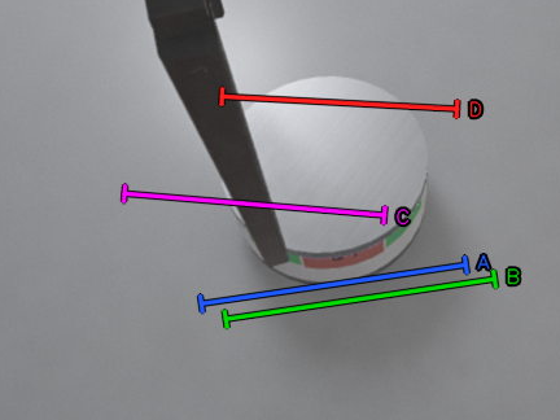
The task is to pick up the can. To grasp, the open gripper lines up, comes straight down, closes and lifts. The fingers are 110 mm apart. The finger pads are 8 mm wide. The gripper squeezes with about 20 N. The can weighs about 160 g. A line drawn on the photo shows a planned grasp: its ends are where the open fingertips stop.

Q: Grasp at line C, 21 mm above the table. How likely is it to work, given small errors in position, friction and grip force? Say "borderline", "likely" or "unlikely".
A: unlikely
